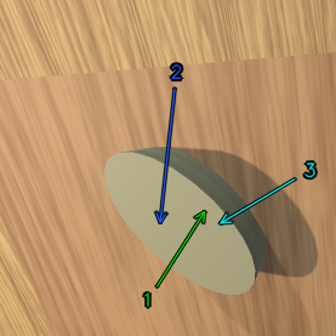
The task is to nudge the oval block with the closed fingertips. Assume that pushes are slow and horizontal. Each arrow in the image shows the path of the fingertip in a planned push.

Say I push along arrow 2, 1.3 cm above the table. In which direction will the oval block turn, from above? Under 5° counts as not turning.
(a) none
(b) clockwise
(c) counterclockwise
c
